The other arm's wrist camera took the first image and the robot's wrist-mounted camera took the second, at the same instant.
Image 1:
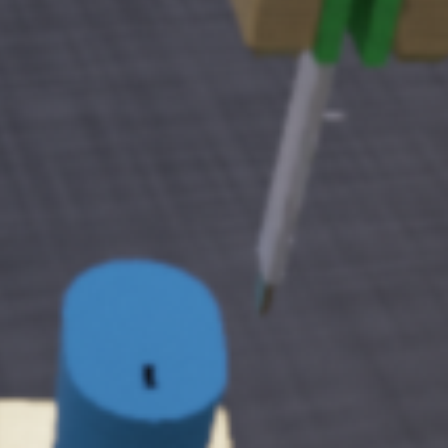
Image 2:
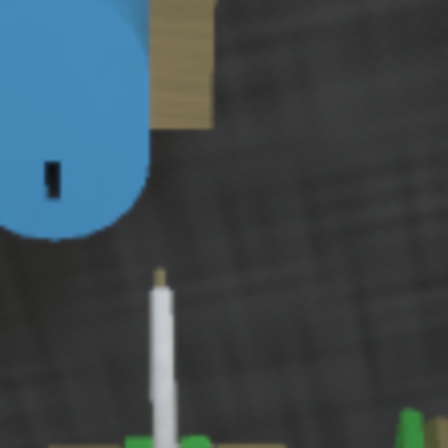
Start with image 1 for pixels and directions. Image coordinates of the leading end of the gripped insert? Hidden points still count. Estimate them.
(258, 312)

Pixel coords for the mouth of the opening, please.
(149, 377)

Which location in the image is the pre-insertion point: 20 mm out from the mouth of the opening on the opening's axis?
(169, 253)

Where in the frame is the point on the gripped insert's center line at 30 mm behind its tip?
(310, 91)

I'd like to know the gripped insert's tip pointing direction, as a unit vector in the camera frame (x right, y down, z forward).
[-0.11, 0.64, 0.76]

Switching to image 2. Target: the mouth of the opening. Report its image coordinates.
(52, 180)

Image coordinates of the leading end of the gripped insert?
(160, 274)

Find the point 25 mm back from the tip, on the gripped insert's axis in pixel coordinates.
(164, 430)

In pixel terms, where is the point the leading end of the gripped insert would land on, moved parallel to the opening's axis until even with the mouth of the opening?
(159, 200)

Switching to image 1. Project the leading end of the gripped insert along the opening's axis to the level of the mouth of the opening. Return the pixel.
(240, 393)

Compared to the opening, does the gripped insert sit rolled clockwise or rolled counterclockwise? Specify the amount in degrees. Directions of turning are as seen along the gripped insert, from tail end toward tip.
Hard to tell from this view: probably between 16 deg clockwise and 13 deg counterclockwise. I'd look again from closer, or from another side.

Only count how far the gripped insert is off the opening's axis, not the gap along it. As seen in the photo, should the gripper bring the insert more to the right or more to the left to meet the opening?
It should bring it more to the left.

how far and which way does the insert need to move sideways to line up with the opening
11.5 mm left
